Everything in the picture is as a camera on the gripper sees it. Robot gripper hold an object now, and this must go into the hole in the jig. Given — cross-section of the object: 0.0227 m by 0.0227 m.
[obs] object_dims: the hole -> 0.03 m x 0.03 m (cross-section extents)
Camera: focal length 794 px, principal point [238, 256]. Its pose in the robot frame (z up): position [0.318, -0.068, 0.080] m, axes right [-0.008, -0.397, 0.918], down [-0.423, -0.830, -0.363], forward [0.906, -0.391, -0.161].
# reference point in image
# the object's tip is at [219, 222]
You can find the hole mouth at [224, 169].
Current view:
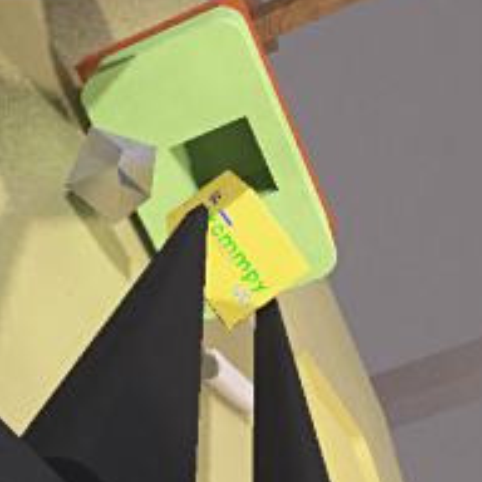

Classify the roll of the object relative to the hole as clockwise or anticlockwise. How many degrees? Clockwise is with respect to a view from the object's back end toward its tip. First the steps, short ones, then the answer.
Across its tip, its midline runs from [189, 244] to [250, 199]
Matched to the hole, that would run from [185, 237] to [254, 206]
So it's rolled about 12° anticlockwise
Final answer: 12° anticlockwise
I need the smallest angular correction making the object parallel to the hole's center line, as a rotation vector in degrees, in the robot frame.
[0, -10, 11]
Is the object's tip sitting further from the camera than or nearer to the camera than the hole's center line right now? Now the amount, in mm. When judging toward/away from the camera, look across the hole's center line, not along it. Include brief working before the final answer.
Tip at [219, 222], hole at [224, 169]
Gap along the axis ≈ 49.0 mm
Pushed straight in, it lands at [223, 172]
Its miss has a component of 3.1 px further from the camera
Scale that way ≈ 2.67 px/mm
Offset = 3.1 / 2.67 = 1.2 mm
Final answer: 1.2 mm further
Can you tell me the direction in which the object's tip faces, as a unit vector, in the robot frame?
[0.96, -0.21, -0.18]
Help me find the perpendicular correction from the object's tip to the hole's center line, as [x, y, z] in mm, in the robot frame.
[0.0, 0.9, 0.8]
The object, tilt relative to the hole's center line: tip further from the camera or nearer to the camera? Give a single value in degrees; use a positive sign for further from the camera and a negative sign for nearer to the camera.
14
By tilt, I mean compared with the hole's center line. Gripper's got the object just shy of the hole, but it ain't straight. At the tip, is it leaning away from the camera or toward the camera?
Away
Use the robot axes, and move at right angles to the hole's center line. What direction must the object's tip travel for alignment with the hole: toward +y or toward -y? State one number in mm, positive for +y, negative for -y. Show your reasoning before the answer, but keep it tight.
Move to the right ≈ 0.3 mm, along [-0.01, -0.46, 0.89]
Move further from the camera ≈ -1.2 mm, along [-0.02, -0.89, -0.46]
y: 0.3 × -0.46 + -1.2 × -0.89 = 0.9 mm
Final answer: 0.9
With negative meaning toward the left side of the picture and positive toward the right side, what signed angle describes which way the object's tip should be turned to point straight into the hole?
+4°
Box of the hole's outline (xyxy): [168, 115, 278, 221]
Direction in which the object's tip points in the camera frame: [-0.09, -0.17, 0.98]
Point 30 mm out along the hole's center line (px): [222, 197]
